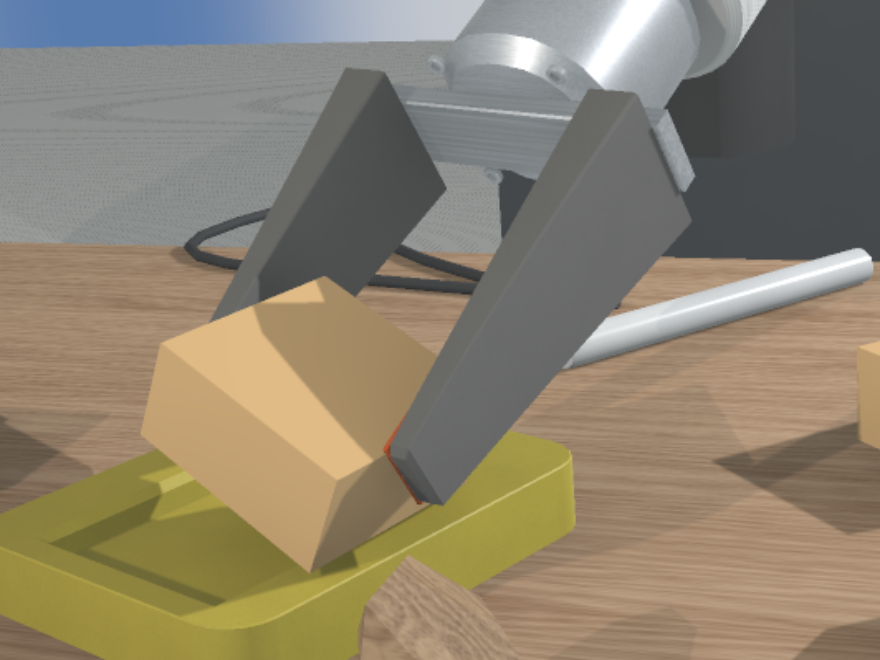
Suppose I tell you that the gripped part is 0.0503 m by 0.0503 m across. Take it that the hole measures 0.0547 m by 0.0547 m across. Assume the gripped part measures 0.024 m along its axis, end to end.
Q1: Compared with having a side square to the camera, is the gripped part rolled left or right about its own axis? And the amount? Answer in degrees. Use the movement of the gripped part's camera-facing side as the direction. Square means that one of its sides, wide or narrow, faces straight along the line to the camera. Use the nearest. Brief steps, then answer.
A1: Across its lower end, its midline runs from (224, 396) to (391, 527)
Square to the camera, that would run from (191, 428) to (418, 491)
So it's rolled about 34° left
Answer: left, 34°

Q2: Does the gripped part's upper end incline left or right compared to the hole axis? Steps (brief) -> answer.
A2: Lower end at (305, 460)
20 mm back along its center line: (325, 386)
If it were straight, that would be at (297, 371)
The difference has a component of 26.6 px right
At about 4.77 px/mm, that's 26.6 / 4.77 = 5.6 mm
Its upper end leans asin(5.6 / 20) = 16° that way, so its lower end points left
Answer: right

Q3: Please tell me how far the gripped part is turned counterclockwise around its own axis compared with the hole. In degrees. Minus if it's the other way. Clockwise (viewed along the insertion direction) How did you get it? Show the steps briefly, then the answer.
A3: Across its lower end, its midline runs from (224, 396) to (391, 527)
Matched to the hole, that would run from (228, 395) to (387, 529)
So it's rolled about 3° counterclockwise
Answer: 3

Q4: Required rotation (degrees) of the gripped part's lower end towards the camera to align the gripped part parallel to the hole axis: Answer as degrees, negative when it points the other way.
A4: 19
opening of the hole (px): (224, 520)
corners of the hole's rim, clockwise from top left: (44, 536), (231, 454), (403, 505), (215, 600)
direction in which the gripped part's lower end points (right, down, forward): [-0.24, 0.83, 0.51]
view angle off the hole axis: 67°
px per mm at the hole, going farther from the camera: 1.8
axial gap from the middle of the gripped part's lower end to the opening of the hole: 12.1 mm
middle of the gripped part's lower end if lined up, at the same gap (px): (218, 468)
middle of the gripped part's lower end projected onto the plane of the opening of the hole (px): (310, 512)
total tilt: 24°
